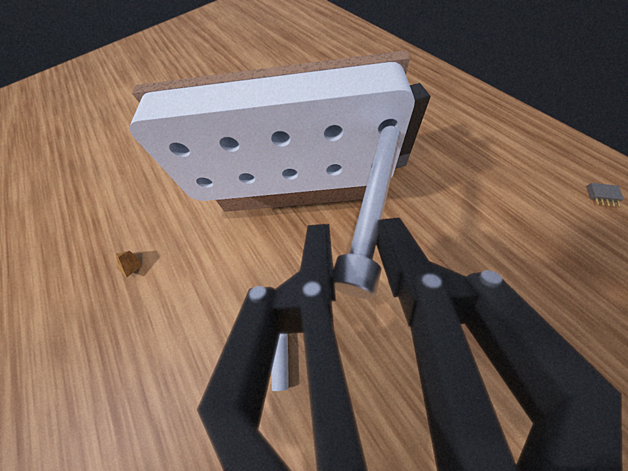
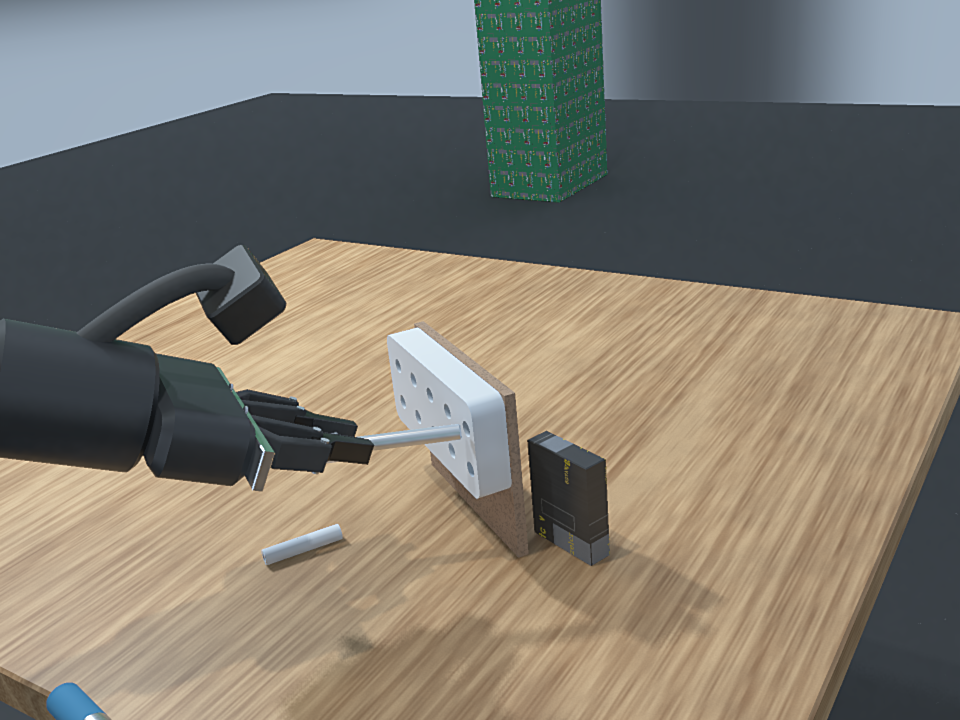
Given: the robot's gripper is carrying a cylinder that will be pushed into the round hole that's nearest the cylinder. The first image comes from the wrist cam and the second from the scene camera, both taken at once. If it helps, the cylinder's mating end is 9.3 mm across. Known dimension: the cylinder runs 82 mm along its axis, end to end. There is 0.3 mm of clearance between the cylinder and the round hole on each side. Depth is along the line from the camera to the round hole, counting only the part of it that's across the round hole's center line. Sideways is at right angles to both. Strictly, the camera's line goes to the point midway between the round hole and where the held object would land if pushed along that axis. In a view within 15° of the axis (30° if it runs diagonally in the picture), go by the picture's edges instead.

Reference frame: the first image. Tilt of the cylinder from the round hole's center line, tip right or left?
Right
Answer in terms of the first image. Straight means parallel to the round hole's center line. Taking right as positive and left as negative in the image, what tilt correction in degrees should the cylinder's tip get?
-19°
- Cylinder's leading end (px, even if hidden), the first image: [391, 132]
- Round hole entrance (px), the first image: [387, 127]
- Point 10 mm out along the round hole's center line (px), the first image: [391, 141]
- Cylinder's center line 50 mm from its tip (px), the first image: [370, 216]
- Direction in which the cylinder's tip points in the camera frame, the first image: [0.30, -0.86, 0.40]
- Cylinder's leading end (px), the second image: [461, 431]
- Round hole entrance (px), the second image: [466, 428]
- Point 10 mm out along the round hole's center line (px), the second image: [450, 433]
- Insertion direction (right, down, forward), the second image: [0.89, -0.25, 0.37]
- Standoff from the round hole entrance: 3.8 mm
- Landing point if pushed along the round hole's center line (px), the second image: [466, 429]
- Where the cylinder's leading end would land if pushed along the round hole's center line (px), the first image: [389, 127]
